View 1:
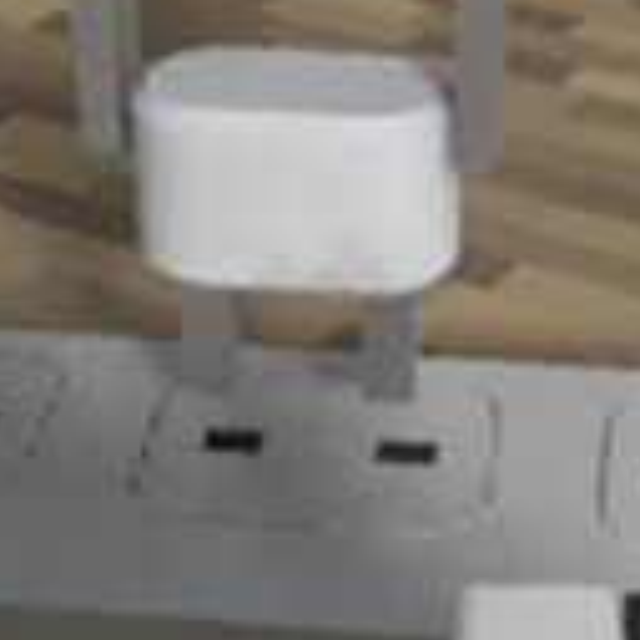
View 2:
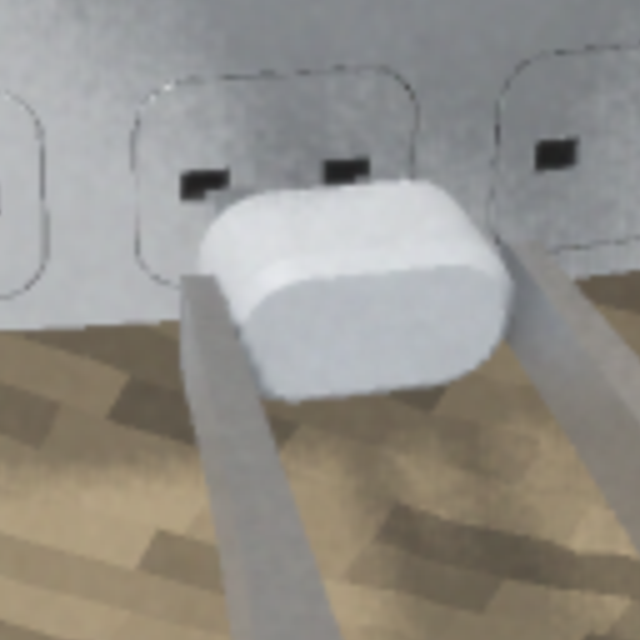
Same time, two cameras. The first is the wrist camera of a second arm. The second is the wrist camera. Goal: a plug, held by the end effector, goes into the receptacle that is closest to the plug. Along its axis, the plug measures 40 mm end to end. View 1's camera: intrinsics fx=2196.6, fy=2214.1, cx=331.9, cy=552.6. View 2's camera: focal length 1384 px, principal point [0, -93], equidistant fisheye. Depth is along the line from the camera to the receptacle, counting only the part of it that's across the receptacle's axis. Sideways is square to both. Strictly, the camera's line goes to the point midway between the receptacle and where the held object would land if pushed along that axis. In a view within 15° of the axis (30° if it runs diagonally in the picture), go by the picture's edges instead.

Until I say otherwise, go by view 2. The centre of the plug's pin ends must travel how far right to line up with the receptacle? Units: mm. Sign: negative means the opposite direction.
-2.5
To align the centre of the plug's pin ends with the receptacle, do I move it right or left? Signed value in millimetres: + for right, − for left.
-2.5
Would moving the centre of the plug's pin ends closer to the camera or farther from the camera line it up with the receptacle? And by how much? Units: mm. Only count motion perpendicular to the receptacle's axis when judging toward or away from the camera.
Farther, 0.7 mm
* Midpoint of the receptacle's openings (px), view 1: [319, 446]
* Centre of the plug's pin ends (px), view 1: [301, 392]
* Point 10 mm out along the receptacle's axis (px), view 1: [318, 377]
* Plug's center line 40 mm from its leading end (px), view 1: [294, 84]
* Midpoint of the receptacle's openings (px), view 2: [276, 180]
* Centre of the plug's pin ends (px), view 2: [302, 193]
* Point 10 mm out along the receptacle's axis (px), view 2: [290, 208]
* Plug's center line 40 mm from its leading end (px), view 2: [374, 330]
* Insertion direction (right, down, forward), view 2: [-0.02, -0.23, 0.97]
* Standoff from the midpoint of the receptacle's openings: 8.9 mm
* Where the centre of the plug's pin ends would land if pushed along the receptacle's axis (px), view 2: [289, 169]
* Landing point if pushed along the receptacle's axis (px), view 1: [302, 453]
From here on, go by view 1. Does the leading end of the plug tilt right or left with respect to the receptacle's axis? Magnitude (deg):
0°
